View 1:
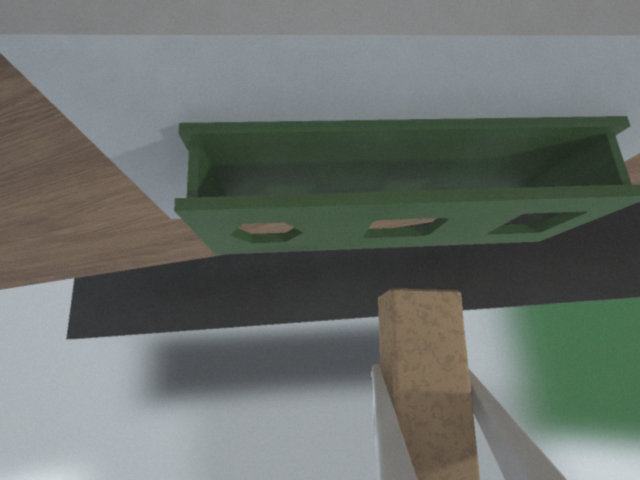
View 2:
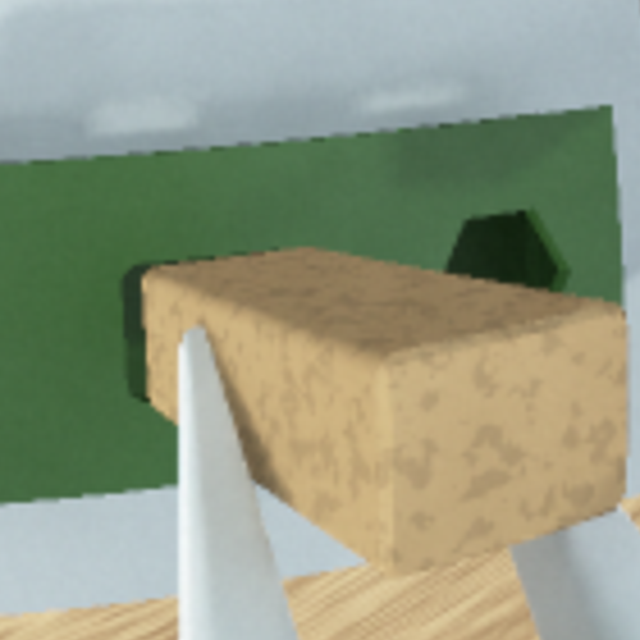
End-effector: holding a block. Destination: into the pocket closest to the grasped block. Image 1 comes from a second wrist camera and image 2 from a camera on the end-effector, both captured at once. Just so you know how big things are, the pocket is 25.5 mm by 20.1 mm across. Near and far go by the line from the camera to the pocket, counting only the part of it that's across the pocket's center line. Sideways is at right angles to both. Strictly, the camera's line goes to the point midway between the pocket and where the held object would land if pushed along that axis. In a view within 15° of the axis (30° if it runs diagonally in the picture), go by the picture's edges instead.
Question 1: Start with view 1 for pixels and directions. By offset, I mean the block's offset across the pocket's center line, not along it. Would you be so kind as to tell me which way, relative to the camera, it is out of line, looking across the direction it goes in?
Away from the camera
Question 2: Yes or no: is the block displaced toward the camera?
No
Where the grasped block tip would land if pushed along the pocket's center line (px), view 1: (408, 231)
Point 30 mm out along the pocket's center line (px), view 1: (415, 316)
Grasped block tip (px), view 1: (416, 293)
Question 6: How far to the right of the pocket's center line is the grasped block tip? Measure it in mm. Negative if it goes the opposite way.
+2
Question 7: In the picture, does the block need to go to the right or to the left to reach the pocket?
It needs to go to the left.
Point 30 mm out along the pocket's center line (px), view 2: (277, 360)
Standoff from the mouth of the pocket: 22 mm
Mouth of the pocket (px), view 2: (212, 325)
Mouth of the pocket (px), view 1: (403, 228)
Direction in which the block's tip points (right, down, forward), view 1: [0.03, -0.96, 0.29]
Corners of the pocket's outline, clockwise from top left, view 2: (120, 265), (292, 247), (299, 381), (128, 403)
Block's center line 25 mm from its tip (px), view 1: (421, 371)
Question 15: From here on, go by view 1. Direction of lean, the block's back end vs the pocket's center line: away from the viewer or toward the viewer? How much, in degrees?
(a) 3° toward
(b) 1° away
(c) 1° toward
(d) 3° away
a
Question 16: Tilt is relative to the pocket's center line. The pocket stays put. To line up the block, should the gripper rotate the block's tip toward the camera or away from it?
Rotate the tip 3° toward the camera.
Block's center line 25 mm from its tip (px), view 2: (320, 363)
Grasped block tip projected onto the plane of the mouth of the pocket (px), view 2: (191, 305)
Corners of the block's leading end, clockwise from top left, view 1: (379, 295), (391, 288), (459, 290), (438, 297)
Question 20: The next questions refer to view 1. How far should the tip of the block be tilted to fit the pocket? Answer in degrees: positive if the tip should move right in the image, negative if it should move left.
-4°
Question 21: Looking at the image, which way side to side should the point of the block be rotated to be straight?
Left
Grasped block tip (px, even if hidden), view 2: (234, 327)
